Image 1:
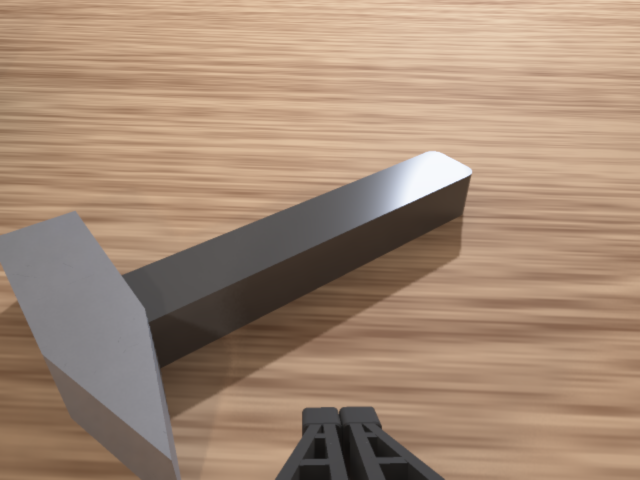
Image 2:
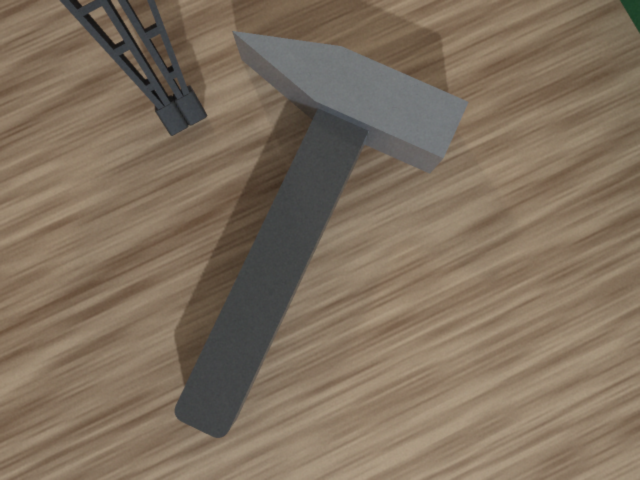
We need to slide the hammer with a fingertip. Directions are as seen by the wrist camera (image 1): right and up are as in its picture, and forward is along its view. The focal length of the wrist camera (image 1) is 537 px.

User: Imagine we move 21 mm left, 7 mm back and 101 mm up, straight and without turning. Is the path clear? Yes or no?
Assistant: Yes
